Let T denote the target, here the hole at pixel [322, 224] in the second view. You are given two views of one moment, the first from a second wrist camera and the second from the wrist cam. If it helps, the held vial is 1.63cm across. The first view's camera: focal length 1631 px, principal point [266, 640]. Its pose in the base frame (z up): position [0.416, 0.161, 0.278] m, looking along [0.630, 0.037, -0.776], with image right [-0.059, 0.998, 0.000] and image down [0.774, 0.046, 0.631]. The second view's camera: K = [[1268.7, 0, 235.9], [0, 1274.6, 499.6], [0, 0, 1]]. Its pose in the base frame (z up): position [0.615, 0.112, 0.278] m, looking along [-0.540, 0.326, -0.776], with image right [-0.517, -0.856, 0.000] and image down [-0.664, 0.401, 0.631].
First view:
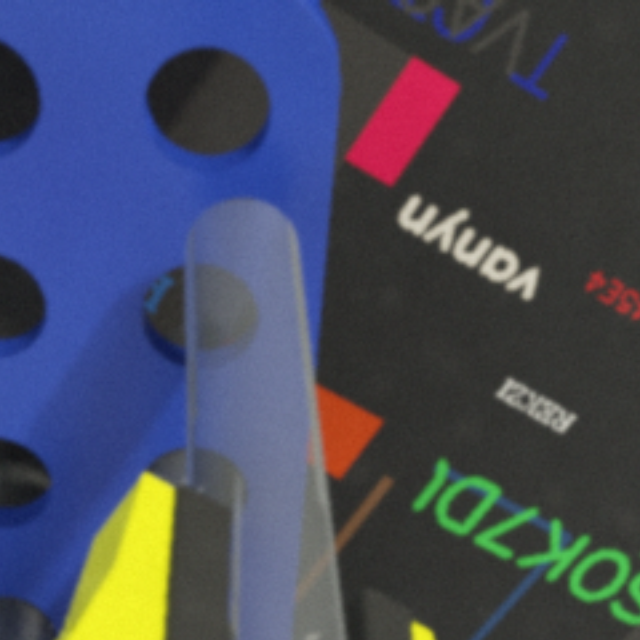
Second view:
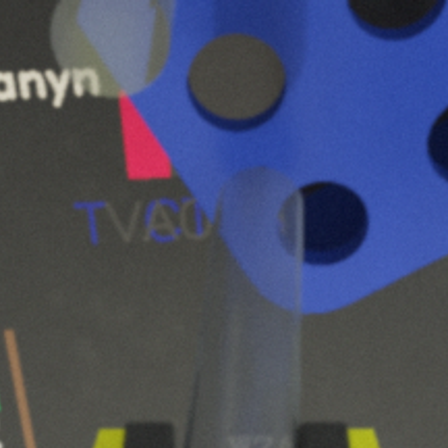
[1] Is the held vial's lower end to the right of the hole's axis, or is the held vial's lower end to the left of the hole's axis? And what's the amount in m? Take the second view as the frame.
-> left, 0.012 m
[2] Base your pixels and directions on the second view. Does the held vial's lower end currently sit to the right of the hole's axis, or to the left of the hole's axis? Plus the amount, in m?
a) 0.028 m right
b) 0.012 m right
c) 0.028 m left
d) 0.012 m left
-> d
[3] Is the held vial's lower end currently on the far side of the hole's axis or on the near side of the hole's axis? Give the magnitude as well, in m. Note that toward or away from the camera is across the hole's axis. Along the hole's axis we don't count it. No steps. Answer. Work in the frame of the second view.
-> near side, 0.011 m
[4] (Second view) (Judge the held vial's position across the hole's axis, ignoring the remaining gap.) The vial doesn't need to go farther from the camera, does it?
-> Yes, it does.
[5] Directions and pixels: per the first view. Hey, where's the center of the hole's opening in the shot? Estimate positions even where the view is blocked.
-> [207, 110]
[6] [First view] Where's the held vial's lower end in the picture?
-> [241, 247]
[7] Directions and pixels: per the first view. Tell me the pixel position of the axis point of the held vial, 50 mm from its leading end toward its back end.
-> [253, 440]
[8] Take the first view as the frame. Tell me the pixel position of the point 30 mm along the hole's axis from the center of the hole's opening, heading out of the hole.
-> [201, 198]
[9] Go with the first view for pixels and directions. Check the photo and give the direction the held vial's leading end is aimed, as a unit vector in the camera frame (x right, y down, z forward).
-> [-0.04, -0.65, 0.76]
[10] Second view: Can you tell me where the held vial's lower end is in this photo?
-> [259, 205]
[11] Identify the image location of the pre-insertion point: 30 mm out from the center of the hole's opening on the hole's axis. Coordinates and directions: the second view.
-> [331, 301]
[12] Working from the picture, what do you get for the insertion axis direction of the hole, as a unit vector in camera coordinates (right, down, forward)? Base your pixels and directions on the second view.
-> [0.00, -0.63, 0.78]
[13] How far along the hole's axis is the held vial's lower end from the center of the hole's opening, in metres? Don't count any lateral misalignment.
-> 0.012 m
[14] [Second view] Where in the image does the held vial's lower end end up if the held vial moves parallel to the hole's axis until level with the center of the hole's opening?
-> [258, 177]
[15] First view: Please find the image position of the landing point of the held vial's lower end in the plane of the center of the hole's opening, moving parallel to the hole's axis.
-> [242, 212]
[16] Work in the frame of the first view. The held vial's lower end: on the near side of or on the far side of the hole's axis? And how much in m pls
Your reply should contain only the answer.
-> far side, 0.015 m
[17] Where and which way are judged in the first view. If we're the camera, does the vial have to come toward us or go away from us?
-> toward us
